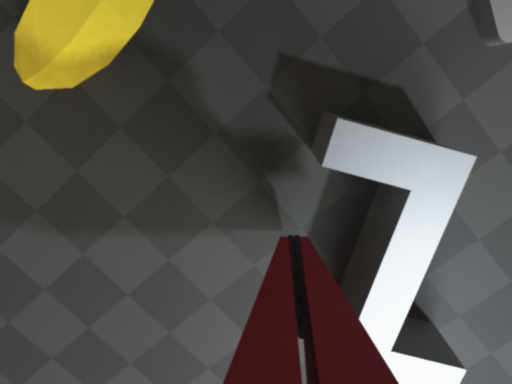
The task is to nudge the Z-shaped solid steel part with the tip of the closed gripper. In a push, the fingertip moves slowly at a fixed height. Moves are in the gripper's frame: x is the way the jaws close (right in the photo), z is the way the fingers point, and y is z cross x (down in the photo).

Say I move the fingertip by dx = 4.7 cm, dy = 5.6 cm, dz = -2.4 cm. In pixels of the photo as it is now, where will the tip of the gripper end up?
(393, 368)

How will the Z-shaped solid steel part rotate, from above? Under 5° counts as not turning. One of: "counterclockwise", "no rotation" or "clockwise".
counterclockwise
